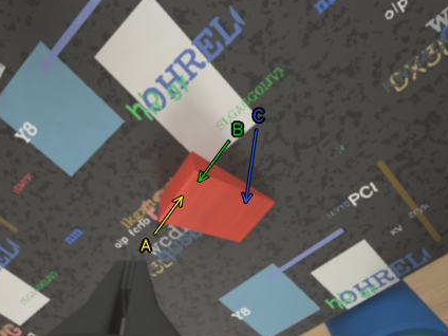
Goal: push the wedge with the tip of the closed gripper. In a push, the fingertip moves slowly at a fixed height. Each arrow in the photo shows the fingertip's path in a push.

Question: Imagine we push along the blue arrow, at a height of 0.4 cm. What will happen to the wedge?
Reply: It slides, and turns clockwise by about 30° (seen from above).
